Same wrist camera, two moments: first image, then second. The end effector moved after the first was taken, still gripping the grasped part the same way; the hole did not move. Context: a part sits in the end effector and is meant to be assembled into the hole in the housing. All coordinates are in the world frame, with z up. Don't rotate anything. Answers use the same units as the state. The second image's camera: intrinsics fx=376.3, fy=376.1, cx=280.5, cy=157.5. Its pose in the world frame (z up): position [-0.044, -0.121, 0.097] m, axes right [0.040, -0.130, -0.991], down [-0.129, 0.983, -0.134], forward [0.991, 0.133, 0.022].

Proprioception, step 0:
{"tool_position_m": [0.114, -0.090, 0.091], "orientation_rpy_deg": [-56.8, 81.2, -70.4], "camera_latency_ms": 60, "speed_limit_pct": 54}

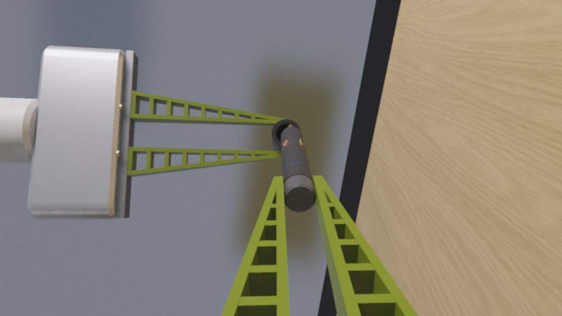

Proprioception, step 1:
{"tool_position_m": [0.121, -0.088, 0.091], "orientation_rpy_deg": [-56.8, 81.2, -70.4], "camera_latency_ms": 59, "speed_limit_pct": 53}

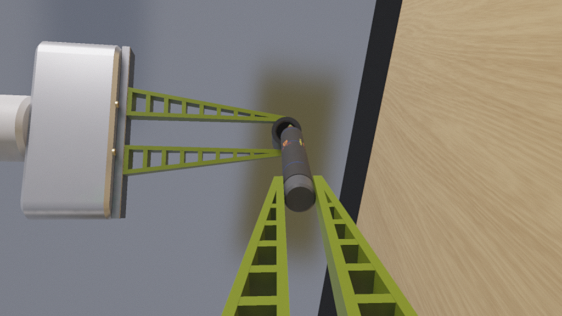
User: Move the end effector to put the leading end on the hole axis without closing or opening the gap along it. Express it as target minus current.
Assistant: [0.000, 0.000, 0.002]
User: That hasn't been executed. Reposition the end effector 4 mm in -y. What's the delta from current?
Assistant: [0.000, -0.004, 0.000]
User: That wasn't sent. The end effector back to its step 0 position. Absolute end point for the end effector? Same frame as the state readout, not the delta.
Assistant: [0.114, -0.090, 0.091]
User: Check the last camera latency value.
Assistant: 59 ms
